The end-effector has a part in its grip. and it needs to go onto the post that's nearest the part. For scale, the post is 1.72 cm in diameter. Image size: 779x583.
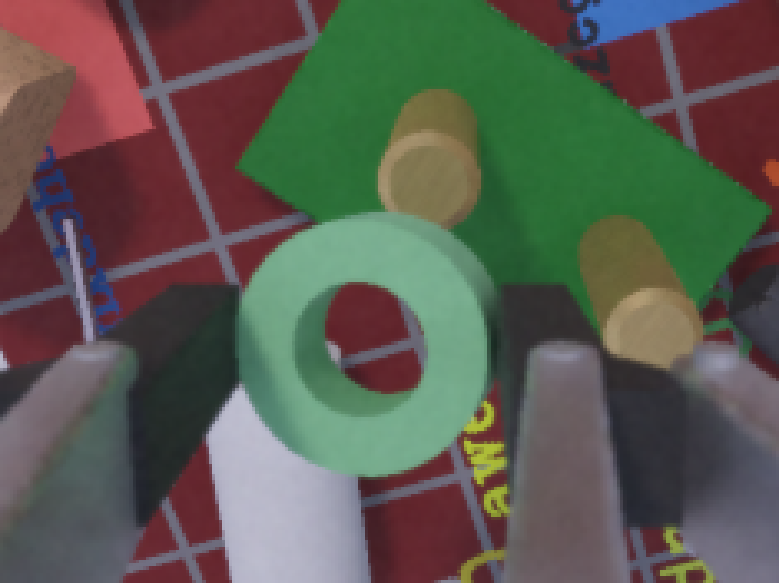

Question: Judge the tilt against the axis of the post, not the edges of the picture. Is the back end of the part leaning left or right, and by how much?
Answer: Left, 10°

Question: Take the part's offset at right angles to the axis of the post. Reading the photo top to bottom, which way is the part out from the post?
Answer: Toward the bottom

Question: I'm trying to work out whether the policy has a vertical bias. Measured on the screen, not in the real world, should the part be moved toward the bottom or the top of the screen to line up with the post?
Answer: Top

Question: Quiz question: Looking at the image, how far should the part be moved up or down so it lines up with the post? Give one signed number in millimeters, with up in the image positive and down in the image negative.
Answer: +15.2 mm

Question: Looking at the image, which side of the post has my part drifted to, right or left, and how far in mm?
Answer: Left, 5.3 mm

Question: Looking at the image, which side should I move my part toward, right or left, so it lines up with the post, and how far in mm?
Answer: Right, 5.3 mm

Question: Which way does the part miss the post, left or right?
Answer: left

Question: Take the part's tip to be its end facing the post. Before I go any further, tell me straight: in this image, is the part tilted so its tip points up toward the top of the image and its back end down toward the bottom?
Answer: No

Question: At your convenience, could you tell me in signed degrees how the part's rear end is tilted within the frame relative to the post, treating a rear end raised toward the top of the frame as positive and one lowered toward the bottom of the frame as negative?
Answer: +9°
